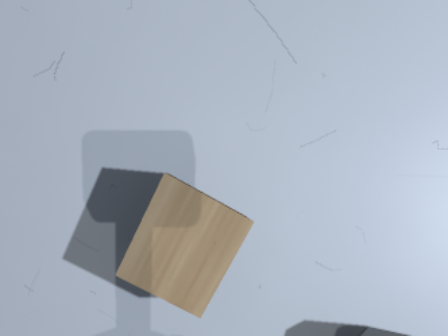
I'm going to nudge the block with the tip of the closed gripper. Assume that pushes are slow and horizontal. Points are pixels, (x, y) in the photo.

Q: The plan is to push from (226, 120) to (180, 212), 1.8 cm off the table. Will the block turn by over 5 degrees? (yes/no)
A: yes
